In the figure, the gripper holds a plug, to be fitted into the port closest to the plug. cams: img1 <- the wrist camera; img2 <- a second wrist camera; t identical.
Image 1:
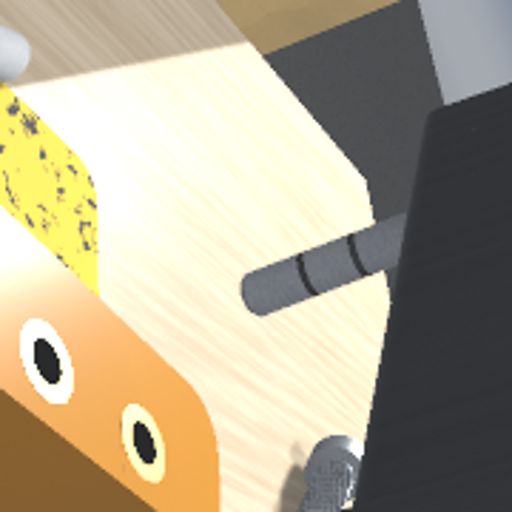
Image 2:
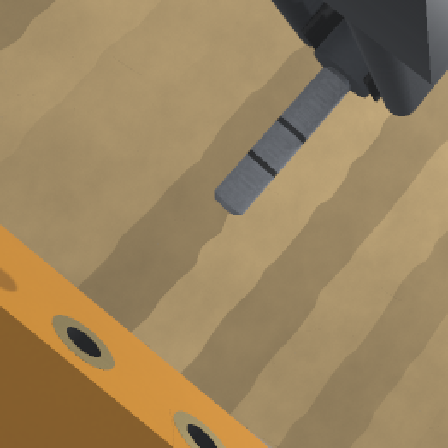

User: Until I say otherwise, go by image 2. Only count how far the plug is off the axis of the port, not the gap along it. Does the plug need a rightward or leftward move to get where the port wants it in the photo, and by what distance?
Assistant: Leftward, 2.7 mm

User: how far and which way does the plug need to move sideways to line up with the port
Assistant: 2.7 mm left

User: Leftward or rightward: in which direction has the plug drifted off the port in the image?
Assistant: Rightward
